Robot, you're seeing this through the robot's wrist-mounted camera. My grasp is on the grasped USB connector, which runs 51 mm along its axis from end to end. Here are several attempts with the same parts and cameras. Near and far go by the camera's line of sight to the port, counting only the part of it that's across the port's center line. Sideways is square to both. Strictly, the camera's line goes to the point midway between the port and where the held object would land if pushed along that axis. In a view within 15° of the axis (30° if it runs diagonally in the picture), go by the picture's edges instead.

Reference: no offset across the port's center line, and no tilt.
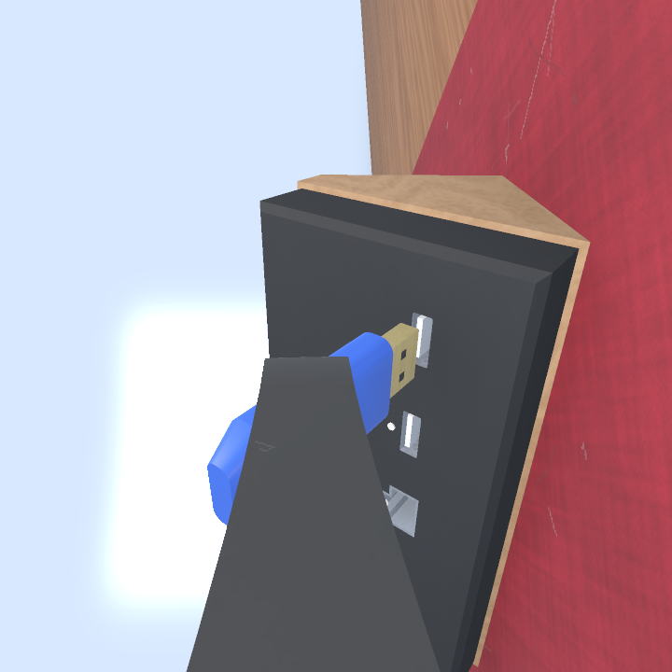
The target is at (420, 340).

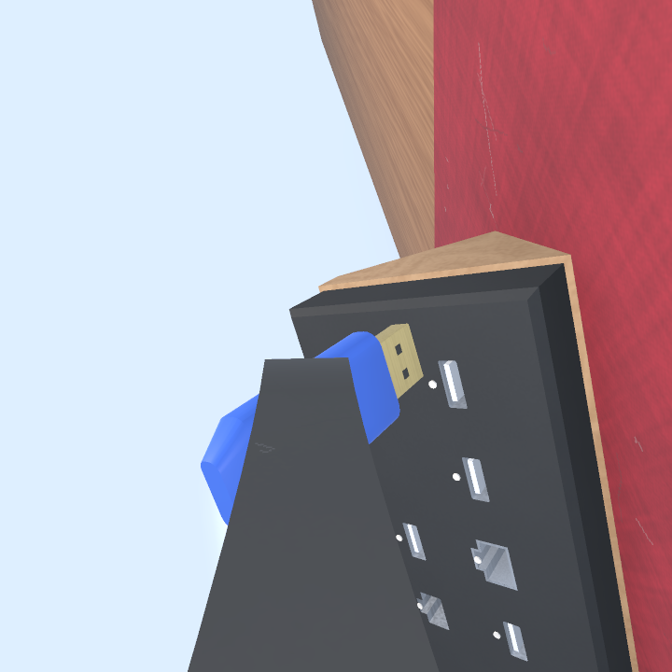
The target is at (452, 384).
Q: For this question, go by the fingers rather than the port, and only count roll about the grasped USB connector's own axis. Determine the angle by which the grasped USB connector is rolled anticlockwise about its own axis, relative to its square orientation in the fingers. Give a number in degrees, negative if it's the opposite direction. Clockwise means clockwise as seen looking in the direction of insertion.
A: 23
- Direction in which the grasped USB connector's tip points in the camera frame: [0.61, -0.39, 0.69]
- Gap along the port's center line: 13.1 mm

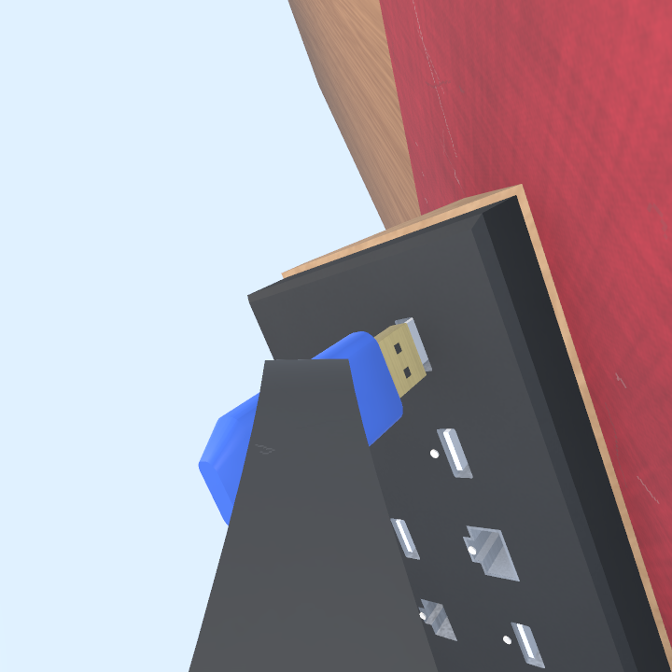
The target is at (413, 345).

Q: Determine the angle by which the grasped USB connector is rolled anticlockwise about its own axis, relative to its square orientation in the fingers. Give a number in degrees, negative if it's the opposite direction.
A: 29
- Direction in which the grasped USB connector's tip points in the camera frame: [0.62, -0.39, 0.68]
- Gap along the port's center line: 2.1 mm

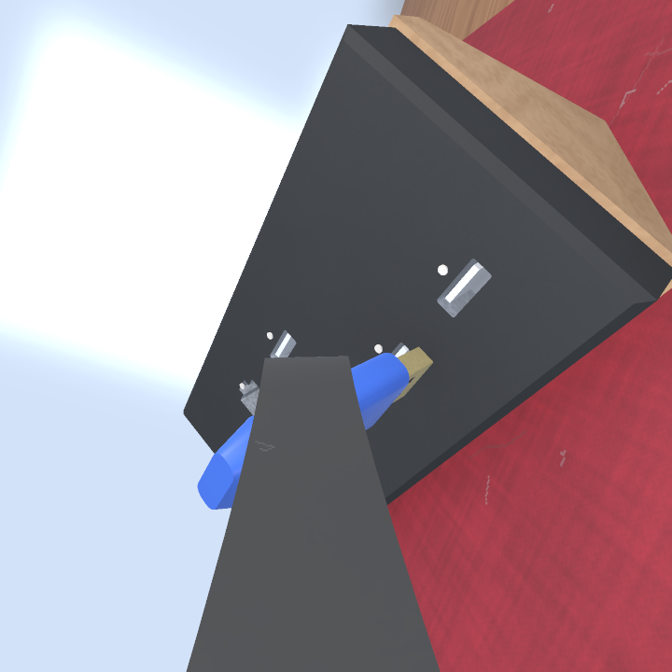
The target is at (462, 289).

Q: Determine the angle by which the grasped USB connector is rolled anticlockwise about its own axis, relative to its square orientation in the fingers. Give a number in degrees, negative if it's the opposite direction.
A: -27

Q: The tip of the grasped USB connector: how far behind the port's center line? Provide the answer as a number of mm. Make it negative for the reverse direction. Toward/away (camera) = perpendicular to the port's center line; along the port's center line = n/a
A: 20.2
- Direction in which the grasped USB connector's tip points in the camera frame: [0.65, -0.26, 0.72]
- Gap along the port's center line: 3.0 mm

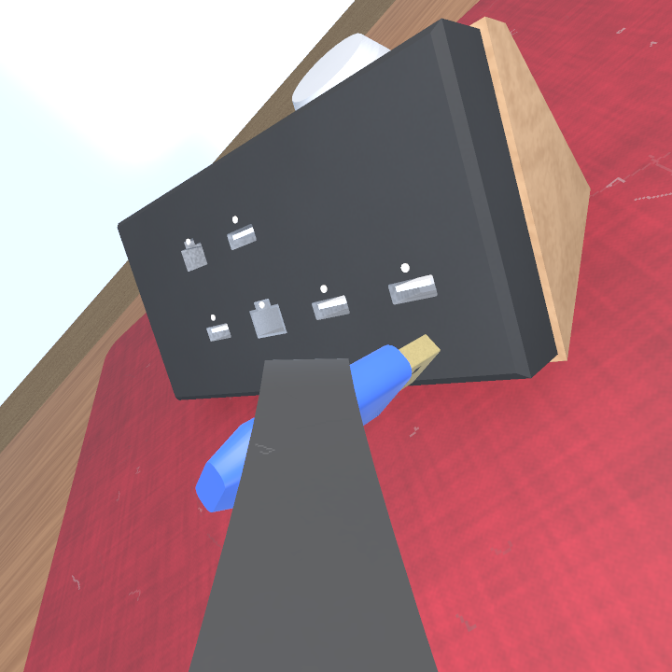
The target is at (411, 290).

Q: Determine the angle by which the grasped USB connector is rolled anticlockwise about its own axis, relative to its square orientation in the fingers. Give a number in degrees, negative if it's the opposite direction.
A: -28

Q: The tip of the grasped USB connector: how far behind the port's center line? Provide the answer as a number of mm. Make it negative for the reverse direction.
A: -1.9
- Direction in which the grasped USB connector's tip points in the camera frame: [0.69, -0.34, 0.64]
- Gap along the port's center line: 11.3 mm
